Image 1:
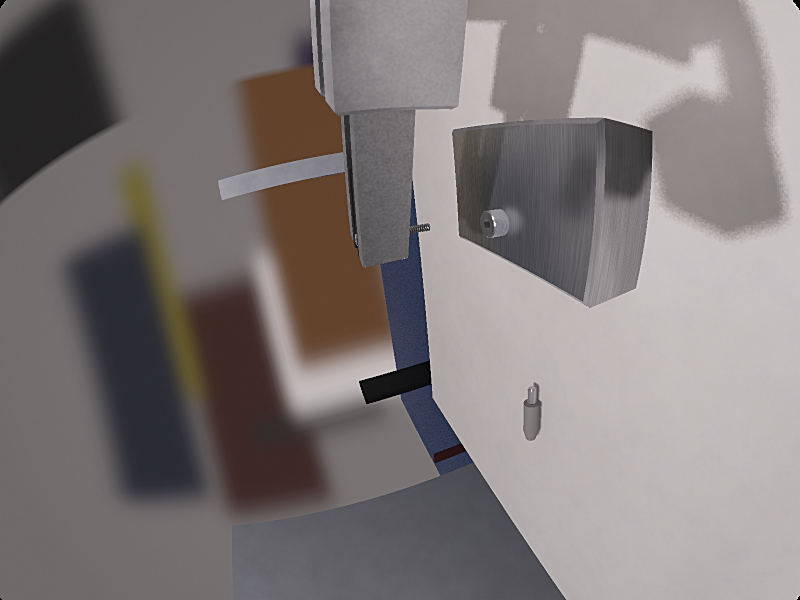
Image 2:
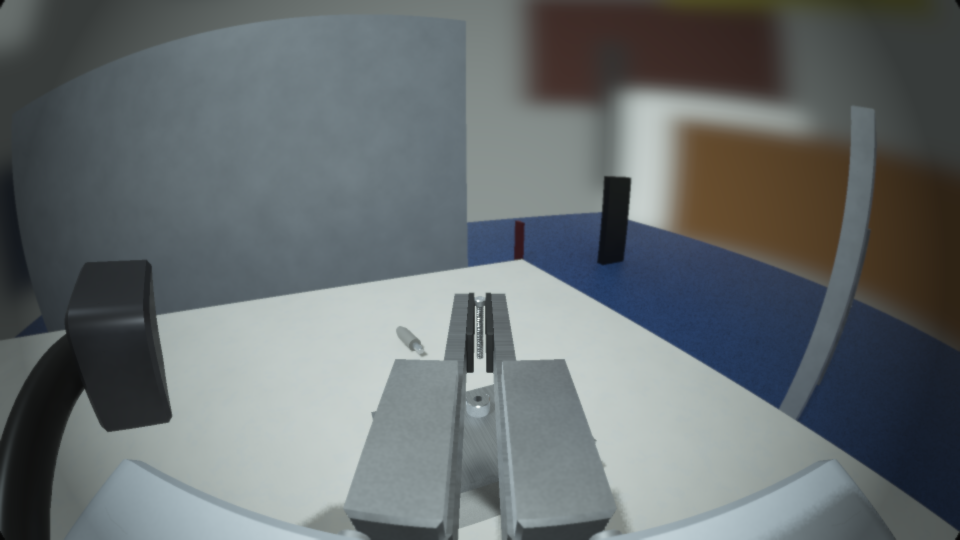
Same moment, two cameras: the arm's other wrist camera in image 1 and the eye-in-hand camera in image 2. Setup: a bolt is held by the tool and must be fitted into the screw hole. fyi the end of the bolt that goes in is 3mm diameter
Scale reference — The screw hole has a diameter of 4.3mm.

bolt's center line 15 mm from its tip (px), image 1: (390, 233)
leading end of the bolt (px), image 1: (429, 226)
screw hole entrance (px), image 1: (487, 224)
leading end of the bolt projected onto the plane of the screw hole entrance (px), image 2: (480, 402)
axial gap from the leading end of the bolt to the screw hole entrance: 26 mm
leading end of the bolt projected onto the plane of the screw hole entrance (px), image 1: (487, 217)
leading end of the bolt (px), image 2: (480, 357)
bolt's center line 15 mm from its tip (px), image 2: (480, 326)
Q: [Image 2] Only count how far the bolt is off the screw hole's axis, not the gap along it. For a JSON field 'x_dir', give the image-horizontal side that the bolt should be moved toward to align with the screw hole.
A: left
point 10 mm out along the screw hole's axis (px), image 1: (465, 227)
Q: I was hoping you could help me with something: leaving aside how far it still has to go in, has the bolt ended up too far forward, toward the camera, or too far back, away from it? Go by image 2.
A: forward
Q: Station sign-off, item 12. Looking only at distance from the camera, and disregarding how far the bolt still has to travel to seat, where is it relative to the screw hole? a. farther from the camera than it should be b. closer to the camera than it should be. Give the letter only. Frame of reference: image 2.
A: b
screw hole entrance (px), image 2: (478, 398)
